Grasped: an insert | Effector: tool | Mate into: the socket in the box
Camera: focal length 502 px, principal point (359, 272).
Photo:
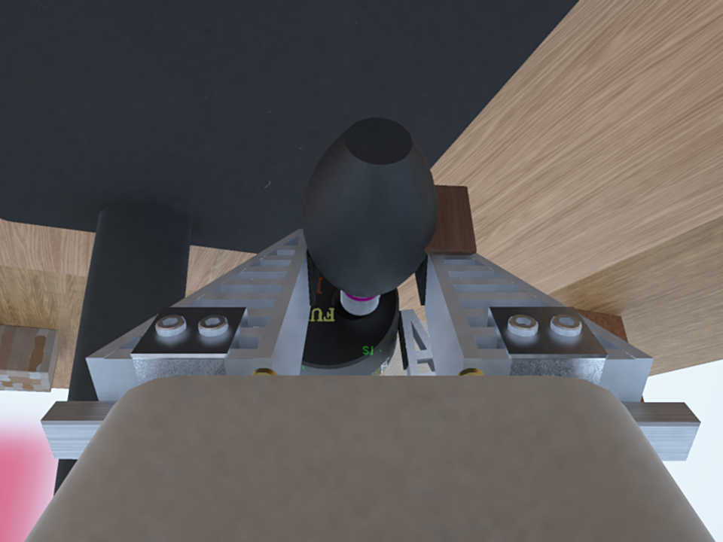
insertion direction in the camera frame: [0.04, 0.45, 0.89]
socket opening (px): (353, 300)
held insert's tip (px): (359, 299)
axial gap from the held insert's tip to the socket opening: 1.1 mm
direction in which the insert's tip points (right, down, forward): [-0.06, 0.54, 0.84]

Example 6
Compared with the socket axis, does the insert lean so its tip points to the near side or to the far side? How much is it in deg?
5° to the near side

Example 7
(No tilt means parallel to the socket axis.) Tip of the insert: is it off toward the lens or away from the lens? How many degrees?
Toward the lens, 5°
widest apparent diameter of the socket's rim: 42 px
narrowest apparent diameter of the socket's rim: 38 px
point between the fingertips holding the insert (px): (367, 251)

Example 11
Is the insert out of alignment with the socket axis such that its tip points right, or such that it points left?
left

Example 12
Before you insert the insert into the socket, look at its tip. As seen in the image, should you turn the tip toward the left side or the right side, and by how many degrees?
The right side, 7 degrees
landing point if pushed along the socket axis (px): (359, 300)
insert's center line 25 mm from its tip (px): (364, 257)
